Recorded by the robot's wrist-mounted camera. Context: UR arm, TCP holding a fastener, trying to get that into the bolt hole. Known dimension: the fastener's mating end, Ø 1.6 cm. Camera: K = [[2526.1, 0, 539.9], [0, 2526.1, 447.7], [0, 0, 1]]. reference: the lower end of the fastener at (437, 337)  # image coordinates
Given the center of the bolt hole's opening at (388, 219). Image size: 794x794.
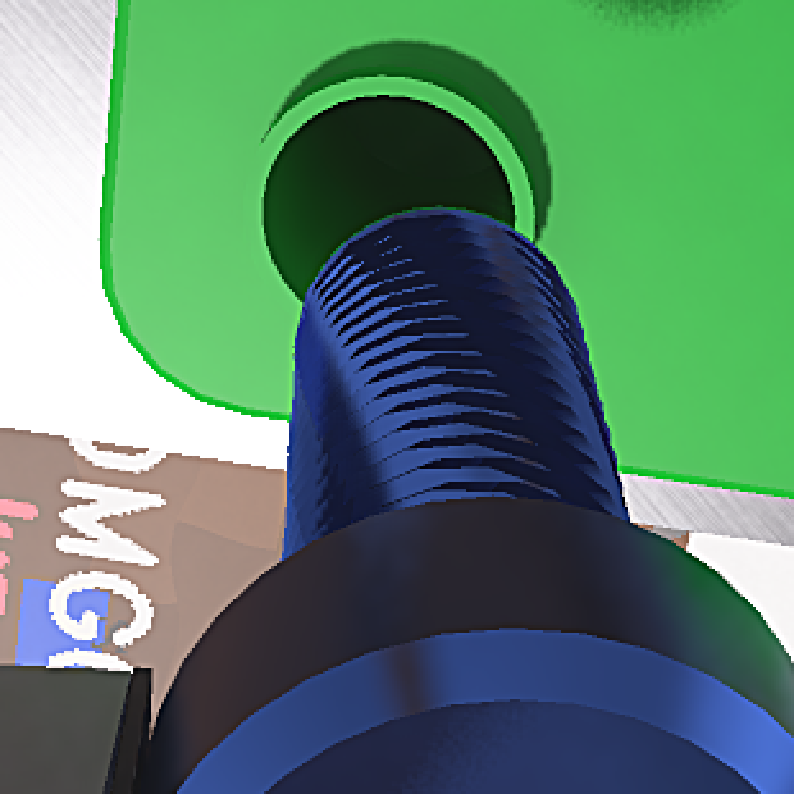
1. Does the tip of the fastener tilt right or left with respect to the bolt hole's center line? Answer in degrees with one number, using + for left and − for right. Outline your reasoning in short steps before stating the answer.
Tip at (437, 337)
50 mm back along its center line: (481, 764)
If it were straight, that would be at (324, 791)
The difference has a component of 141.5 px right
At about 26.57 px/mm, that's 141.5 / 26.57 = 5.3 mm
Its tail end leans asin(5.3 / 50) = 6° that way, so its tip points left
Answer: +6
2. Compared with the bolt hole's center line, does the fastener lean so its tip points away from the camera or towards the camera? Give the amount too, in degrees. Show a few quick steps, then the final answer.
If it were straight, the fastener would be seen about 21° from end-on
It's seen about 19° from end-on
Its tail end leans 21 - 19 = 2° towards the camera, so its tip points away from the camera
Answer: 2° away
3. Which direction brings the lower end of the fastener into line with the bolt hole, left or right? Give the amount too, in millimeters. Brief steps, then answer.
Tip at (437, 337), bolt hole at (388, 219)
Gap along the axis ≈ 25.8 mm
Pushed straight in, it lands at (471, 202)
Its miss has a component of 74.2 px right
Scale that way ≈ 15.31 px/mm
Offset = 74.2 / 15.31 = 4.8 mm
Answer: 4.8 mm left
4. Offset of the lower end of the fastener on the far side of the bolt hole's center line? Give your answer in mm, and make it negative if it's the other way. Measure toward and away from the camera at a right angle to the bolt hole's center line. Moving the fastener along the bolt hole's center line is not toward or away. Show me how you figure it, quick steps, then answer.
Tip at (437, 337), bolt hole at (388, 219)
Gap along the axis ≈ 25.8 mm
Pushed straight in, it lands at (471, 202)
Its miss has a component of 40.1 px towards the camera
Scale that way ≈ 14.57 px/mm
Offset = 40.1 / 14.57 = 2.8 mm
Answer: -2.8
